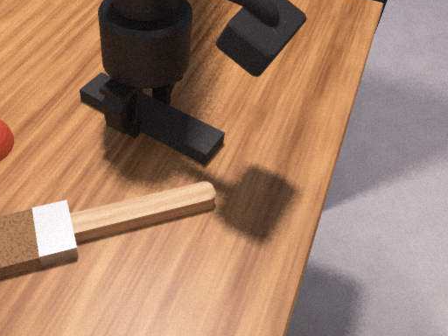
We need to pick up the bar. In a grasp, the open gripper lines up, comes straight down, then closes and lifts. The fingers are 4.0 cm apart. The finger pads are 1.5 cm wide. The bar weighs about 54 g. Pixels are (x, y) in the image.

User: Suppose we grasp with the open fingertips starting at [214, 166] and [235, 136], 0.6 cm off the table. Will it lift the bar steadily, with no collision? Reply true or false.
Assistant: false
